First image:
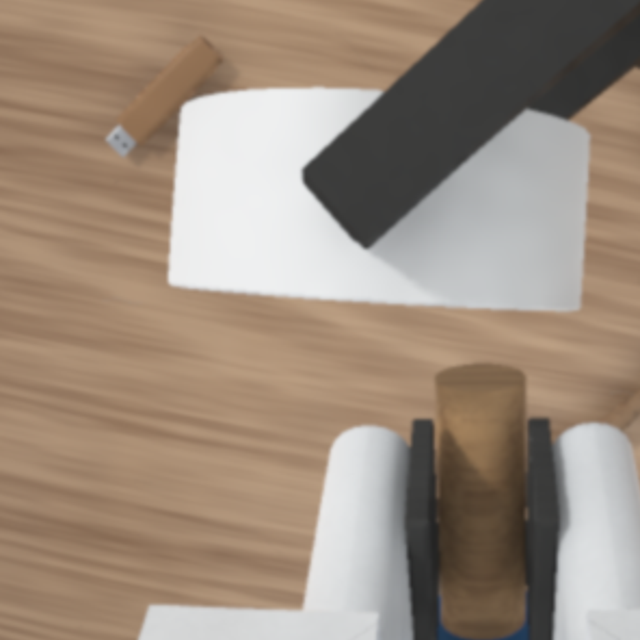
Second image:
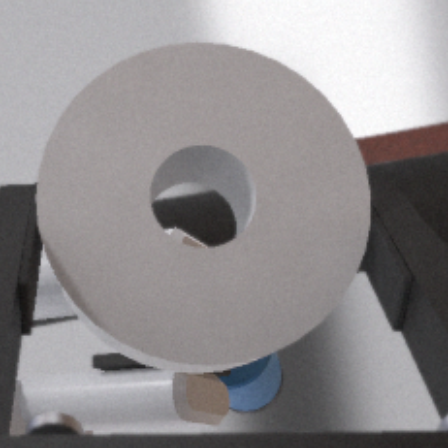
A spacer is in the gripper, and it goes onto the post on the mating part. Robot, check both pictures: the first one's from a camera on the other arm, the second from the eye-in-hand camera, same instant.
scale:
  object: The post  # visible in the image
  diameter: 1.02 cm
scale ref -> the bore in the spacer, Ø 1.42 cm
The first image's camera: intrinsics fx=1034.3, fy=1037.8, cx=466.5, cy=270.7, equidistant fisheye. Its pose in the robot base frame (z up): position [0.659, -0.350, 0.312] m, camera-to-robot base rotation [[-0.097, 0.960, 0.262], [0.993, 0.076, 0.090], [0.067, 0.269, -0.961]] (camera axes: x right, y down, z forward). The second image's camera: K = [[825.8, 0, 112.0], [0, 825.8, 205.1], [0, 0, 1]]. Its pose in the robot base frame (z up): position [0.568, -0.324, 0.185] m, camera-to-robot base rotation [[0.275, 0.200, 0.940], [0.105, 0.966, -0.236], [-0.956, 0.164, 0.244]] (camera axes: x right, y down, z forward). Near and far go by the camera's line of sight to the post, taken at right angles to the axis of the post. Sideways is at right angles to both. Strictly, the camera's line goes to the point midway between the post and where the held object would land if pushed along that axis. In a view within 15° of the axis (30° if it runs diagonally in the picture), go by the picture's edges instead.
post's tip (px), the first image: [480, 377]
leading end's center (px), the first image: [374, 297]
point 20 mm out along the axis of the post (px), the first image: [478, 197]
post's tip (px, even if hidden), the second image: [206, 311]
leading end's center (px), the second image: [191, 227]
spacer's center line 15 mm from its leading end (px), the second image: [200, 202]
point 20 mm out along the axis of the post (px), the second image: [189, 283]
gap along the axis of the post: 9.5 mm
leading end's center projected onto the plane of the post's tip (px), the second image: [198, 243]
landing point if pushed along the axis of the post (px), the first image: [377, 380]
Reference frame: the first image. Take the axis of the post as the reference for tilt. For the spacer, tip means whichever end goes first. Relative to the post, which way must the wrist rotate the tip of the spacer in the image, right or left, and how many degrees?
Right, 5 degrees
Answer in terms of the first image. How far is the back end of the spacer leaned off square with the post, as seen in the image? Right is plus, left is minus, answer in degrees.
5°
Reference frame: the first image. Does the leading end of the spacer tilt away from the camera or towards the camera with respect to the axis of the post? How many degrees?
towards, 12 degrees
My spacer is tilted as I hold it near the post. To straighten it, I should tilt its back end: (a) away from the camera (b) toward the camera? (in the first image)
b
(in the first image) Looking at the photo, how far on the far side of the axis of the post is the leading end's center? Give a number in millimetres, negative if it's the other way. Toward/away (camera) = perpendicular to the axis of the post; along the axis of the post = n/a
-0.3
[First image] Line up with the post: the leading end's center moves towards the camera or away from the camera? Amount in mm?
away, 0.3 mm
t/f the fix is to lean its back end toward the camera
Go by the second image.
false
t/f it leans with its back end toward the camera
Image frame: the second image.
true
